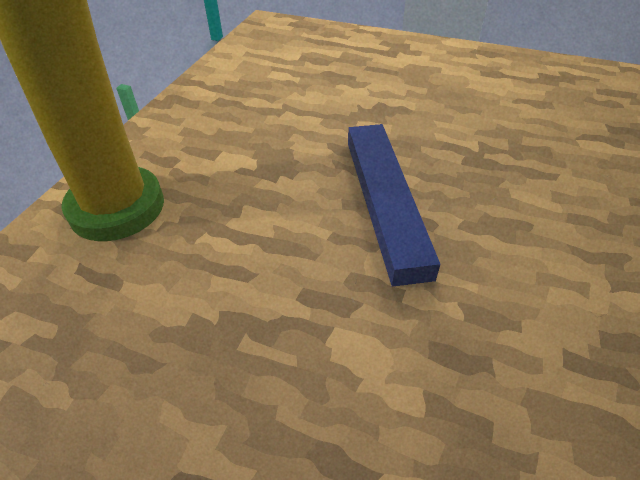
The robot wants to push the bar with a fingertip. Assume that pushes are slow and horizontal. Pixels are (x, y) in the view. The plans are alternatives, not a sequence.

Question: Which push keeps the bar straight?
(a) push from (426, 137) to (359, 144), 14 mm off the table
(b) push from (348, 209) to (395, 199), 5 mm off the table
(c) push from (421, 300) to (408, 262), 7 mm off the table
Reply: (c)
